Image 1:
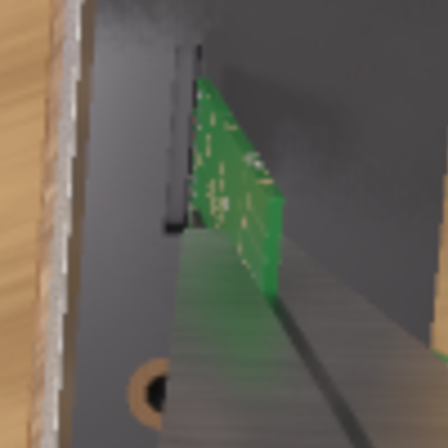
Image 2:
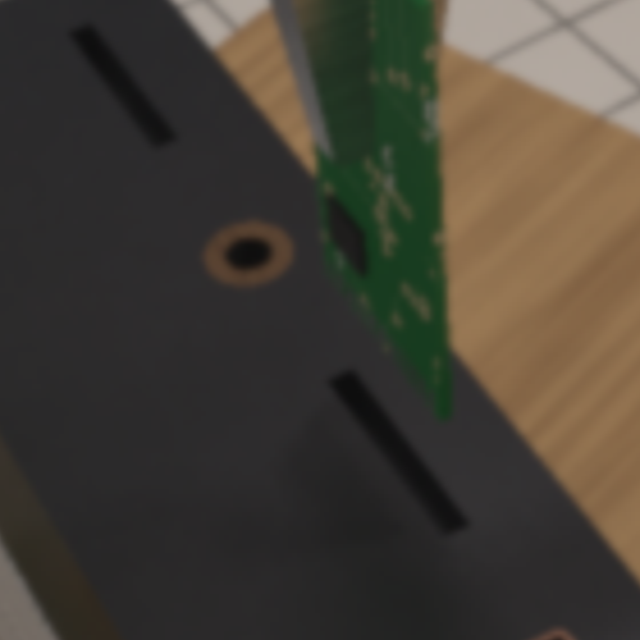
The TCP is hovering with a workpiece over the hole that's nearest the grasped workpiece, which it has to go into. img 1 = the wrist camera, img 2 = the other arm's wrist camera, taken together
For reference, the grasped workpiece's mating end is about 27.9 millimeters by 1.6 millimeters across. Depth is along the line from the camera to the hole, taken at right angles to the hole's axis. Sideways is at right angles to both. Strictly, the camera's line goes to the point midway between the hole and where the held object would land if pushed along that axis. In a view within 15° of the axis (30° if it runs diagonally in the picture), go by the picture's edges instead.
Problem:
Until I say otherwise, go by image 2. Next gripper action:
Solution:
It's lined up and straight, so push it straight in.
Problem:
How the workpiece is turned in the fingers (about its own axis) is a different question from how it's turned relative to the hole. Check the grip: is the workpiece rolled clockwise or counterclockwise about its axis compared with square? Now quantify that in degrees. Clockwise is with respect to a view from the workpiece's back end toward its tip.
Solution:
0°
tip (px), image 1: (196, 174)
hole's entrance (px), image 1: (182, 141)
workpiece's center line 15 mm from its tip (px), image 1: (210, 205)
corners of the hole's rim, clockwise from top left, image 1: (176, 44), (201, 45), (188, 236), (163, 235)
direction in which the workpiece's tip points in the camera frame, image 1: [-0.02, -0.12, 0.99]
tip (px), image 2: (388, 345)
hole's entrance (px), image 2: (396, 450)
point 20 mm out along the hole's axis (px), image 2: (387, 336)
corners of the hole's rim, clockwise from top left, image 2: (325, 380), (352, 368), (471, 525), (443, 538)
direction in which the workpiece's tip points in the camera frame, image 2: [0.08, 0.60, 0.80]
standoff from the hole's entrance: 18.5 mm
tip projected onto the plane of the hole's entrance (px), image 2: (396, 450)
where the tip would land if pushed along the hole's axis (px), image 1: (182, 141)
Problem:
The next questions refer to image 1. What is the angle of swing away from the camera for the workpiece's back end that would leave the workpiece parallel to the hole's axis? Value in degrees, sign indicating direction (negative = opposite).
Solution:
0
